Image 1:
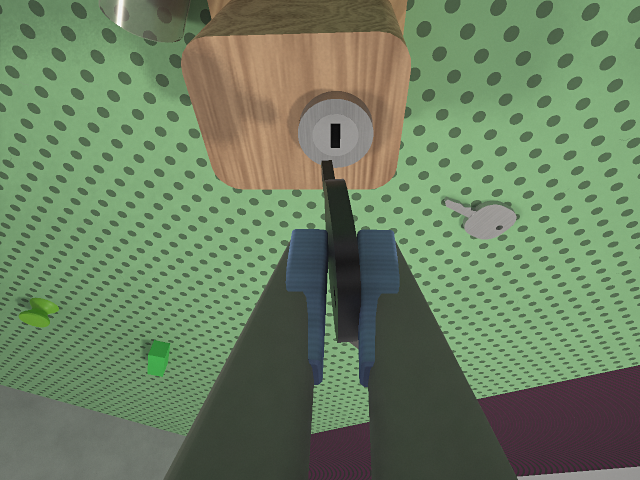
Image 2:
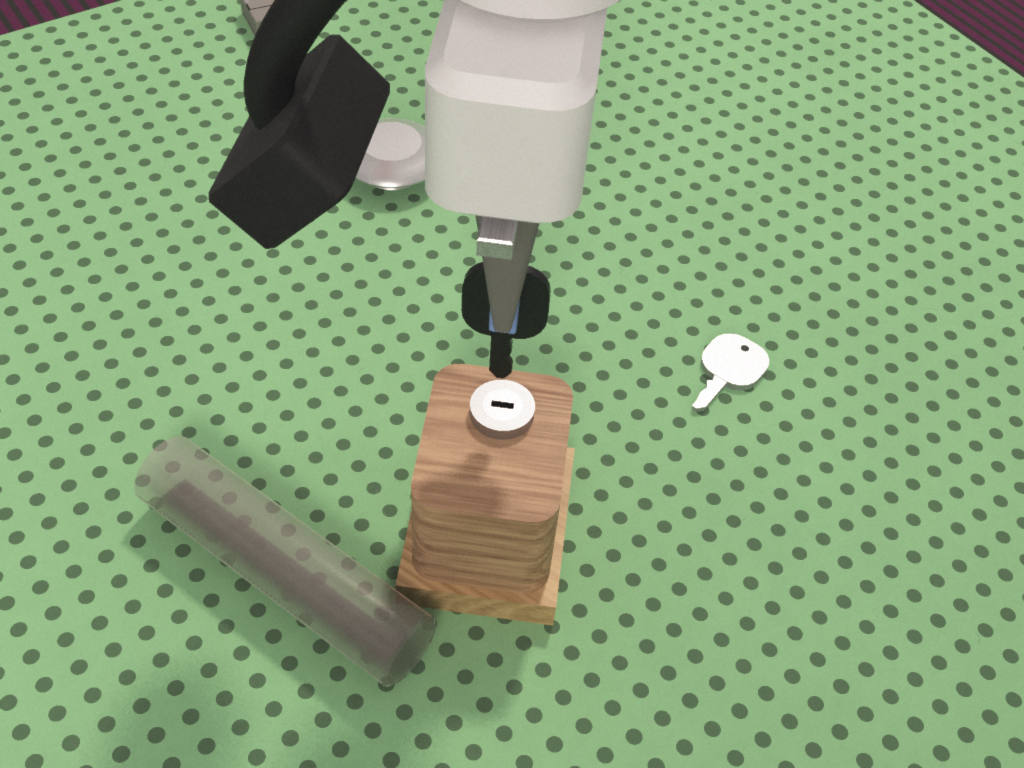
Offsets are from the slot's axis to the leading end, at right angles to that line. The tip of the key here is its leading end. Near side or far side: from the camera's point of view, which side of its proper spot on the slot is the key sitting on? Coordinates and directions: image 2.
Near side

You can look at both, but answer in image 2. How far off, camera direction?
2 mm too close to the camera.

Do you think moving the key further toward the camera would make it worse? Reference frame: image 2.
Yes

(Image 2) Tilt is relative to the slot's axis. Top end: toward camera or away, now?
away

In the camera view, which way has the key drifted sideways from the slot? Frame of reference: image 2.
To the left

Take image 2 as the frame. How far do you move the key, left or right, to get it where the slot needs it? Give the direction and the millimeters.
1 mm right

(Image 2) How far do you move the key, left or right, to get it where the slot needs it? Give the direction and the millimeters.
1 mm right
